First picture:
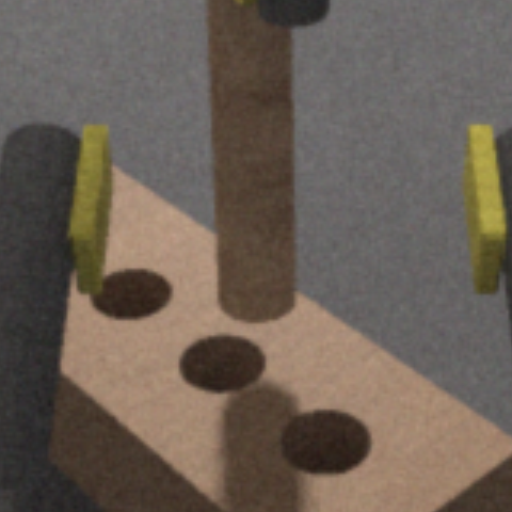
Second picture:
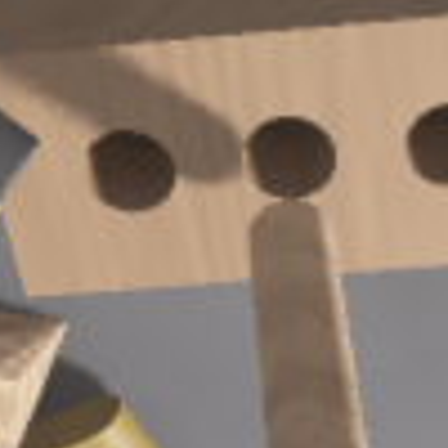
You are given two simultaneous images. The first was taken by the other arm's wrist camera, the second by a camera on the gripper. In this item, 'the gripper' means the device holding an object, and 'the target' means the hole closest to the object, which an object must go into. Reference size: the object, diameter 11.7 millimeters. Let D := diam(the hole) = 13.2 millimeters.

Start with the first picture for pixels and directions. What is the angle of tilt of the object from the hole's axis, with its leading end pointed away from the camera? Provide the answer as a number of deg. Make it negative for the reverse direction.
-7

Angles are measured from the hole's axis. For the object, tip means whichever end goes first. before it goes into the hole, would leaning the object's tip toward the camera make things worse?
yes

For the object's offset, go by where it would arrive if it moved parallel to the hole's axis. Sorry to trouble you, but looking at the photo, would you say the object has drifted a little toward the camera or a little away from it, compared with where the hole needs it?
away
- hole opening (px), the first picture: (222, 363)
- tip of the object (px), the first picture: (257, 304)
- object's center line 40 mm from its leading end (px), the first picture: (250, 57)
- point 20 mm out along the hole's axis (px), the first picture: (216, 256)
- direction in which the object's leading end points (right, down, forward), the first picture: [0.01, 0.90, 0.43]
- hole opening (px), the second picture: (289, 158)
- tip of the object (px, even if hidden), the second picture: (289, 231)
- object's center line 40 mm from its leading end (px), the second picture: (315, 438)
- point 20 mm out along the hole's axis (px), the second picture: (286, 239)
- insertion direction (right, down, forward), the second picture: [0.00, -0.68, 0.73]
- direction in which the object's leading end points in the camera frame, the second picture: [-0.10, -0.73, 0.67]
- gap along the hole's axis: 8 mm
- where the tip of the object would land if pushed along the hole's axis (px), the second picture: (290, 200)
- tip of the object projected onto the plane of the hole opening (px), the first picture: (258, 345)
